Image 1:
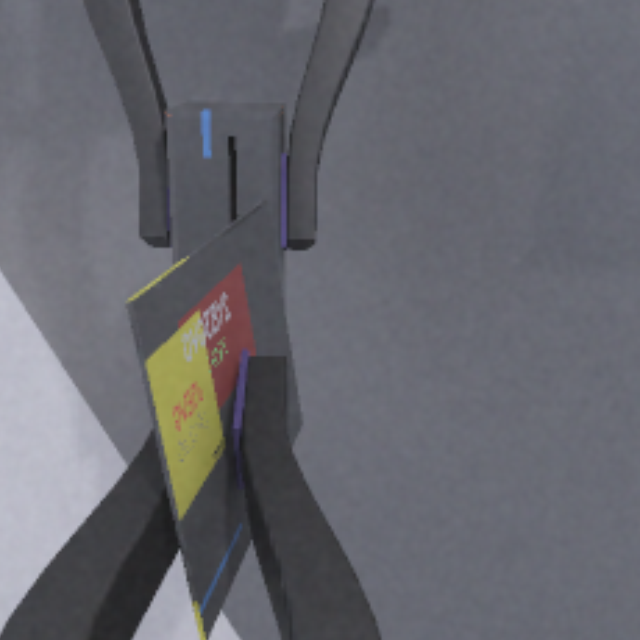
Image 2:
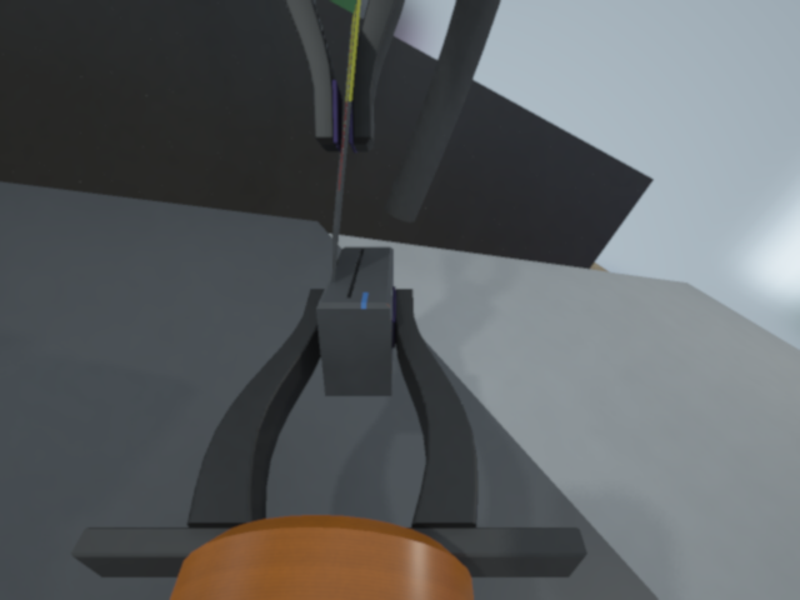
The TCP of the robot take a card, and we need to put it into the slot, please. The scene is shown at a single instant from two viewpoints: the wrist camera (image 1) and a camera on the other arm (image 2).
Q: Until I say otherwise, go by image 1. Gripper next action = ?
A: Swing the card's back end 9 deg to the right, pivoting on its leading end. Twist it 9 deg clockwise, as seen from its back end. Shift the card 11.0 mm to the left and 12.6 mm toward the top of the picture. Then push it straight in.
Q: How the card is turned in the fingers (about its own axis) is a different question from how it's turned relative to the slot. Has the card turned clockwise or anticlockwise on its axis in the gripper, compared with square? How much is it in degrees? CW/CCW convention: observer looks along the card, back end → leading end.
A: anticlockwise, 9 deg
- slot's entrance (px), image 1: [234, 261]
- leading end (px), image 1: [284, 315]
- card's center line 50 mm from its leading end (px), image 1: [230, 393]
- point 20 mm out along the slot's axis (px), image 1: [226, 282]
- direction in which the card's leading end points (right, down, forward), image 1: [0.14, -0.35, 0.93]
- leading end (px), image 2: [333, 258]
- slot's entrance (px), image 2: [356, 269]
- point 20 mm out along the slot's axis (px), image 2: [354, 219]
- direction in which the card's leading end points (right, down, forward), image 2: [-0.16, 0.89, 0.42]
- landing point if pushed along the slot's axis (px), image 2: [333, 259]
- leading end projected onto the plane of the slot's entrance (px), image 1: [284, 315]
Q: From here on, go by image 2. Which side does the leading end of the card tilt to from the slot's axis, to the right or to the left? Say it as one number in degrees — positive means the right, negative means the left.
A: -9
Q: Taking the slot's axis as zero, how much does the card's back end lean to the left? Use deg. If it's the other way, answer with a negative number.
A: -9
